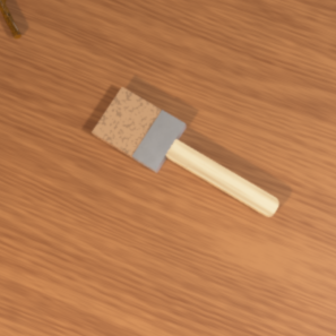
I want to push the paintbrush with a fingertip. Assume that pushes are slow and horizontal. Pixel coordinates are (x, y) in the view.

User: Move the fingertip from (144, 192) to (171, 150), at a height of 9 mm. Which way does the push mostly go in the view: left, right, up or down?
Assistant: up

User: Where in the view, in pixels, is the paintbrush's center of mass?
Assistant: (171, 148)

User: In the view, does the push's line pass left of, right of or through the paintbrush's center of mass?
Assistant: Through it

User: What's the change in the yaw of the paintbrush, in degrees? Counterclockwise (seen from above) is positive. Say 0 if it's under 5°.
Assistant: 0
